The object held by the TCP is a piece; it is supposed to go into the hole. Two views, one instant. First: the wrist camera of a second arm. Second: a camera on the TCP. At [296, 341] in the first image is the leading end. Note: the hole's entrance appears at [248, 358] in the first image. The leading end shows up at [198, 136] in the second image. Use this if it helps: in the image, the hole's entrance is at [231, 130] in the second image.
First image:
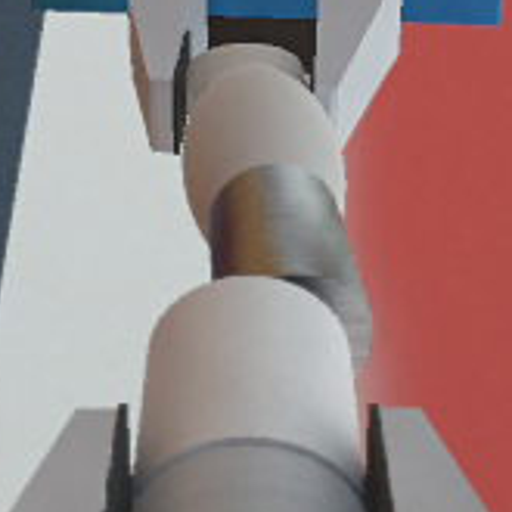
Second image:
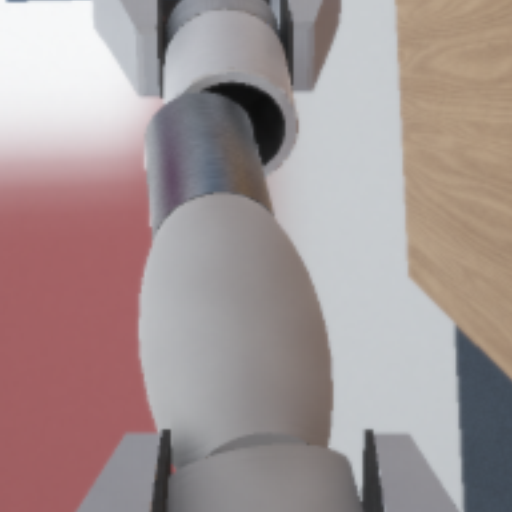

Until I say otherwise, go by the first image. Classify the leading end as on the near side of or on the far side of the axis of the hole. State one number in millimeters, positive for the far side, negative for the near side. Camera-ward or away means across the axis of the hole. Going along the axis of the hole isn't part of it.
0
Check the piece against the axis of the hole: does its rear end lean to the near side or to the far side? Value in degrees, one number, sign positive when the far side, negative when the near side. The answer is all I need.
4.4
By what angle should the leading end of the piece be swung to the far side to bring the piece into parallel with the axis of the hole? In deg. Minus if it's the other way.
4.4
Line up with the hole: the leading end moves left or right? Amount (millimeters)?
5 mm left
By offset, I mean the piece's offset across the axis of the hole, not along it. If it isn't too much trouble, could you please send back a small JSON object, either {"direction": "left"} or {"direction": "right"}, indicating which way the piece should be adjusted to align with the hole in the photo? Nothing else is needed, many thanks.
{"direction": "left"}
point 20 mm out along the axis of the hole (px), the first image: [248, 241]
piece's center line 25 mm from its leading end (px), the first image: [272, 219]
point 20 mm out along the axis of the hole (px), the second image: [238, 206]
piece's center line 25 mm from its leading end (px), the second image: [217, 249]
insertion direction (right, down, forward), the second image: [-0.07, -0.41, 0.91]
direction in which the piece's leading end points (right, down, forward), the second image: [-0.15, -0.48, 0.86]
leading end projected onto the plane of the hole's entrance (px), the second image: [198, 129]
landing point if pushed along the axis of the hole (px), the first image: [297, 354]
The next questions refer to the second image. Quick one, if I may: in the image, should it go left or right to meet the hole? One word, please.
right
